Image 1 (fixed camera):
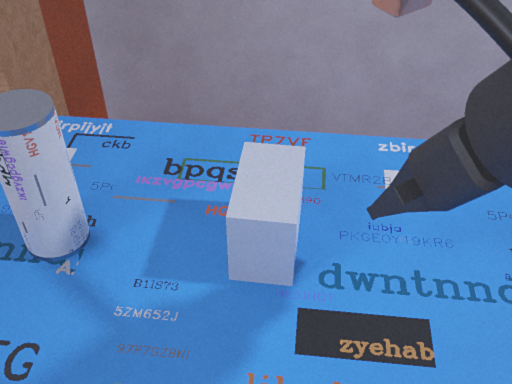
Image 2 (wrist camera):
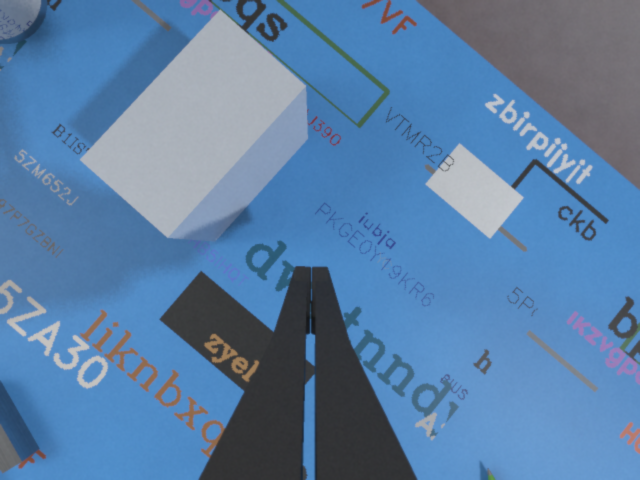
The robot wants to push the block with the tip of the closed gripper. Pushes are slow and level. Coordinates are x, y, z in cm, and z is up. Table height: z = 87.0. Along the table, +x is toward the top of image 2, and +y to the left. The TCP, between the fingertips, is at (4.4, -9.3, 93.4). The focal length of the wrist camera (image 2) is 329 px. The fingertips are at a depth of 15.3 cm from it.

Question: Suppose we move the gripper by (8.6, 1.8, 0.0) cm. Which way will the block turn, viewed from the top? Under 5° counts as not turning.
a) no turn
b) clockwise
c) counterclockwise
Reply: c
